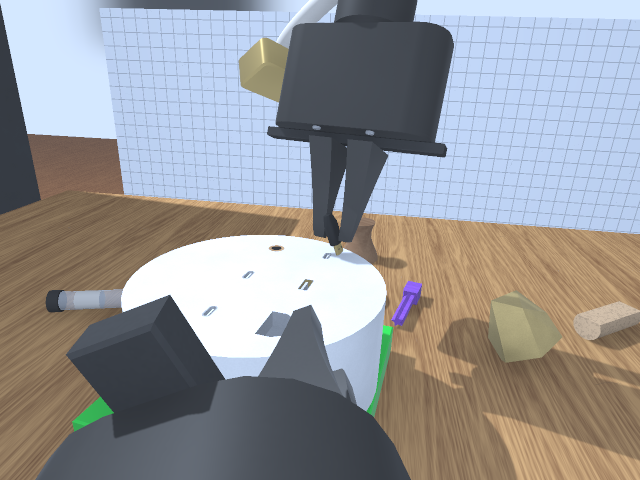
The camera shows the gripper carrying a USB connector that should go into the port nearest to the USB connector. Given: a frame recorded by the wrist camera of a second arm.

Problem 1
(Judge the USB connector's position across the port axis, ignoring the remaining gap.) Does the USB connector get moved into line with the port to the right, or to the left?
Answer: left
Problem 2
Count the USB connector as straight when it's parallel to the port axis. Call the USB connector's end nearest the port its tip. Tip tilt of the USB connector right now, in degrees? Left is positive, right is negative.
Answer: -20°
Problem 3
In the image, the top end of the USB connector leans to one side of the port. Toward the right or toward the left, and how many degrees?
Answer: Toward the left, 20°
